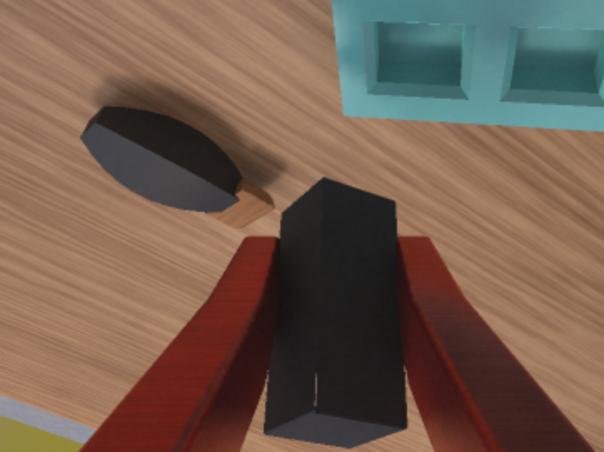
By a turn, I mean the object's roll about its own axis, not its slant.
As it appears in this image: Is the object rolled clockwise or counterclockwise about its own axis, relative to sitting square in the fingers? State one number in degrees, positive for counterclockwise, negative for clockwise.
-32
